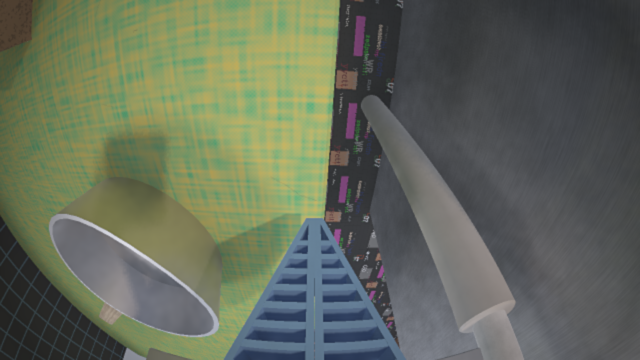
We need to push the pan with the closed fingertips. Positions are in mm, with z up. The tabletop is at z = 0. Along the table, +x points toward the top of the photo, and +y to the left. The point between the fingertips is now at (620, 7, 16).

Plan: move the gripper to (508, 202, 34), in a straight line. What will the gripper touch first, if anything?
The pan

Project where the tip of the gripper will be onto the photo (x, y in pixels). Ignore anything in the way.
(129, 304)

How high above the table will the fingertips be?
34 mm

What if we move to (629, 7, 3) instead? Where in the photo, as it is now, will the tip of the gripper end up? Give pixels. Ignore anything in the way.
(314, 198)

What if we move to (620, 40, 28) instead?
(249, 241)

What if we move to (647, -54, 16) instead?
(434, 185)
